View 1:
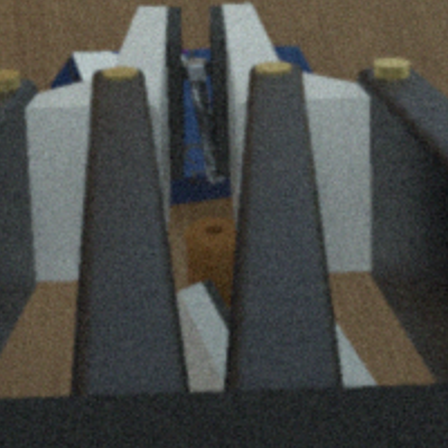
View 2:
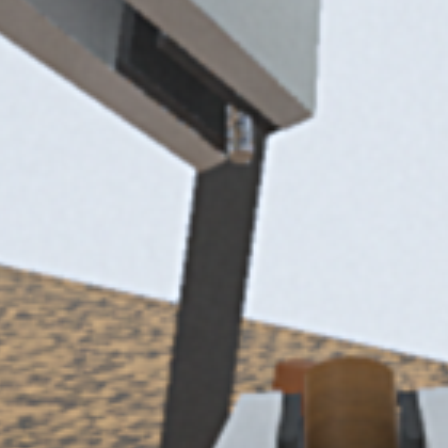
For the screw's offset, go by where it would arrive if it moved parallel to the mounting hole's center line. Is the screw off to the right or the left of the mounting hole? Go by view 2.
It's off to the left.
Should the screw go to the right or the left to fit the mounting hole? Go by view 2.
It should go to the right.
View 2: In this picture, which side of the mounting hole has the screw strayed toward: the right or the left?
It has strayed toward the left.
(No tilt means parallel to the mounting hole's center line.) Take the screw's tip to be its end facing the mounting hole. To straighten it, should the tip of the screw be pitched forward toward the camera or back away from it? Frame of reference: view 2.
The tip should be pitched back away from the camera.
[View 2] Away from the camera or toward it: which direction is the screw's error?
Toward the camera.
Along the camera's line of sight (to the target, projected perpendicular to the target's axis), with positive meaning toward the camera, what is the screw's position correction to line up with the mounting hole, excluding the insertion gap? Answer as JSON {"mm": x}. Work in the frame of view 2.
{"mm": -16.9}
